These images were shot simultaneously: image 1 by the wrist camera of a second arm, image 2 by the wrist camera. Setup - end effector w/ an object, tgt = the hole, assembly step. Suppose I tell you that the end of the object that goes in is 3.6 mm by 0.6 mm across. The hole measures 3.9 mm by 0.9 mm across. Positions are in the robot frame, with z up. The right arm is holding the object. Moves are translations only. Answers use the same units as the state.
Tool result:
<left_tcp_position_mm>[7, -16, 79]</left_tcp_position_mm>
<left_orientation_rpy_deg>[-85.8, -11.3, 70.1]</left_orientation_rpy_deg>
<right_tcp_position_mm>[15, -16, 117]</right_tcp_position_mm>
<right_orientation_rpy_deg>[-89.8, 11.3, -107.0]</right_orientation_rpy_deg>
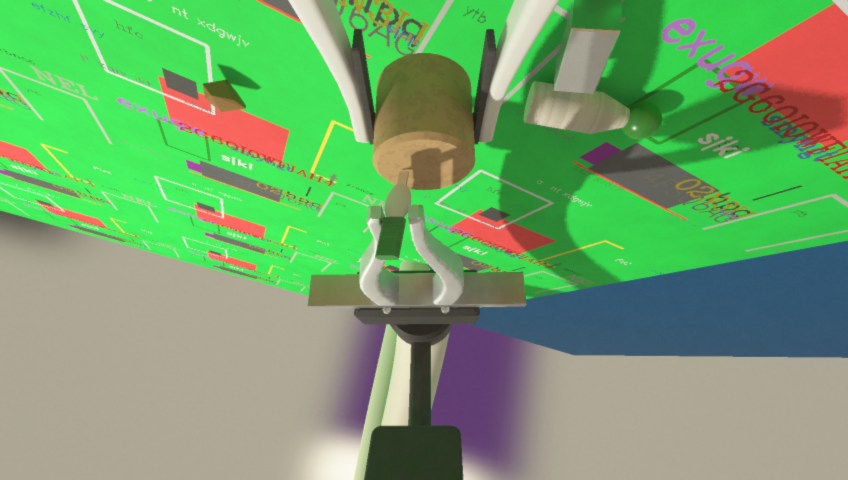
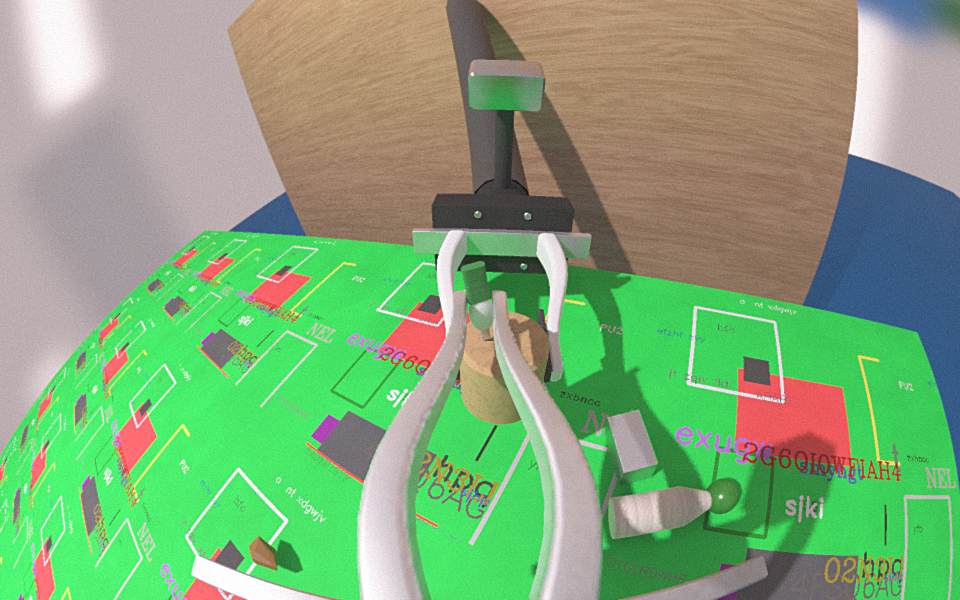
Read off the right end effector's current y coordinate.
-16
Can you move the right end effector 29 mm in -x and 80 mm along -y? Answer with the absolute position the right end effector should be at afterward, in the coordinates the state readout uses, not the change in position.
[-14, -96, 117]
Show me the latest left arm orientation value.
[-85.8, -11.3, 70.1]
